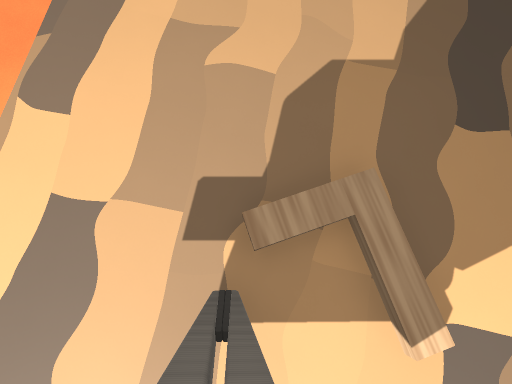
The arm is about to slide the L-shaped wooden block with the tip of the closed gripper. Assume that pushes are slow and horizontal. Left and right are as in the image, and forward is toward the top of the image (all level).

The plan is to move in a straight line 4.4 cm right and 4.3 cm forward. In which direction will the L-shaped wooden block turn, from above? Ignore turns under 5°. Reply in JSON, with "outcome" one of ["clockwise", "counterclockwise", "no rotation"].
{"outcome": "clockwise"}

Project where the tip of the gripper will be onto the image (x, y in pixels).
[324, 194]

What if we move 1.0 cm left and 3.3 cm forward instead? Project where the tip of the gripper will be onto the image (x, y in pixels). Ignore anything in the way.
[203, 217]

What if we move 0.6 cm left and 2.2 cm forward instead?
[212, 241]
